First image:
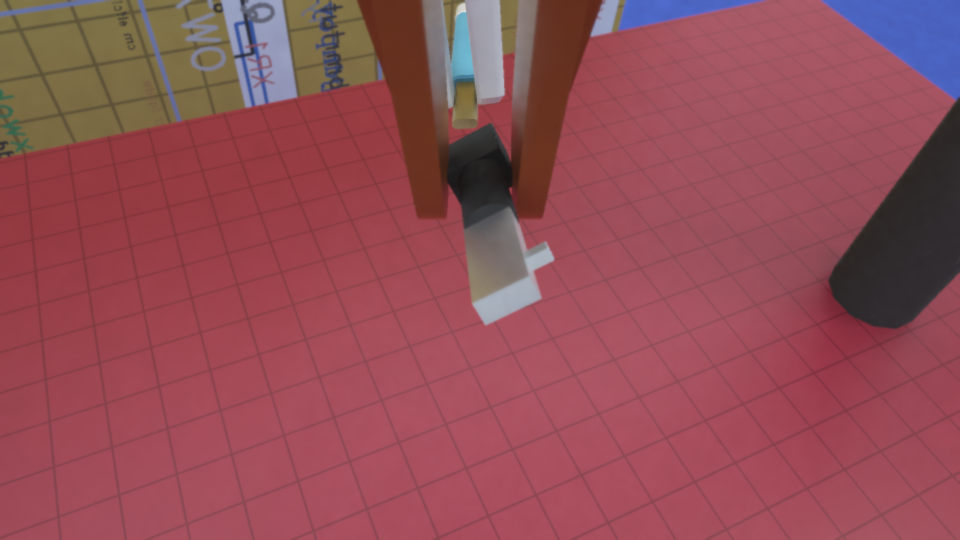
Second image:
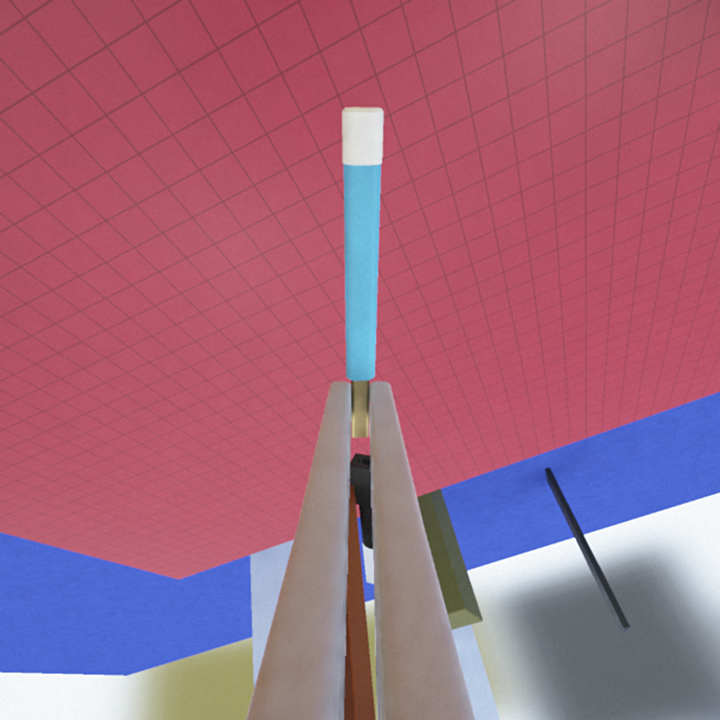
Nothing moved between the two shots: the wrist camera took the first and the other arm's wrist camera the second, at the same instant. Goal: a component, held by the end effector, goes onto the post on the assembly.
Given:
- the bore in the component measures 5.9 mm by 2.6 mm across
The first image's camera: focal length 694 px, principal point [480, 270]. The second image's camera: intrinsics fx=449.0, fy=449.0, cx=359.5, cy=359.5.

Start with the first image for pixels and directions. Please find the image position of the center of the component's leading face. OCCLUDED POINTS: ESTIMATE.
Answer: [475, 151]

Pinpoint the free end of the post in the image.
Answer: [464, 123]

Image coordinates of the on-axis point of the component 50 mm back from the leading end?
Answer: [500, 267]

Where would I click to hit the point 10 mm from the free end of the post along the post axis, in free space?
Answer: [463, 143]

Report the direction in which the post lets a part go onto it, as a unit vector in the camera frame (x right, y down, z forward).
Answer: [0.00, -0.57, 0.82]

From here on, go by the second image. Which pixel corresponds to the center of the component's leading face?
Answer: [366, 461]

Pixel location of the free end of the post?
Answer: [359, 435]

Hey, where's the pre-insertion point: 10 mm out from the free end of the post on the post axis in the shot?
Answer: [359, 457]

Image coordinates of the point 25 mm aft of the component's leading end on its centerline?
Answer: [371, 517]

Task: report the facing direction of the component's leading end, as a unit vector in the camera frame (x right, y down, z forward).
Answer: [-0.08, -0.89, -0.44]

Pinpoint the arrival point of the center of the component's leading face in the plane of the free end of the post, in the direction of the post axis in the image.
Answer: [367, 433]

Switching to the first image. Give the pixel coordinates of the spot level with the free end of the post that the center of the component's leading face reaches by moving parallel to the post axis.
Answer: [475, 125]

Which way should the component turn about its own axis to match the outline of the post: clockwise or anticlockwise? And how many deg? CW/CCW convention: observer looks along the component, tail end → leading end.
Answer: clockwise, 24.3°

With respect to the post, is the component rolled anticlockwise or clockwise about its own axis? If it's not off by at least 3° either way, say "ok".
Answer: anticlockwise

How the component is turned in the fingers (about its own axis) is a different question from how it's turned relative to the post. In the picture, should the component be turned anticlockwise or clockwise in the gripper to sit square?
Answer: clockwise

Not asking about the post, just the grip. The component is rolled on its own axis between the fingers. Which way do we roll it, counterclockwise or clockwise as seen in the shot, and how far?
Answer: Clockwise, 27.4°

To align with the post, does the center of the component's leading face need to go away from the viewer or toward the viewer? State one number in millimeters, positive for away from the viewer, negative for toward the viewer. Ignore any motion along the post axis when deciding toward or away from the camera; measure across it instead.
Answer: -0.3

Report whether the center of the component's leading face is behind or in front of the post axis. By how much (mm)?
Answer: behind, 0.3 mm

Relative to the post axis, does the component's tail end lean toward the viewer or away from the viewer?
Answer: toward

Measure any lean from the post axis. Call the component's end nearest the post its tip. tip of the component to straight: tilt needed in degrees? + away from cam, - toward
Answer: -7.4°
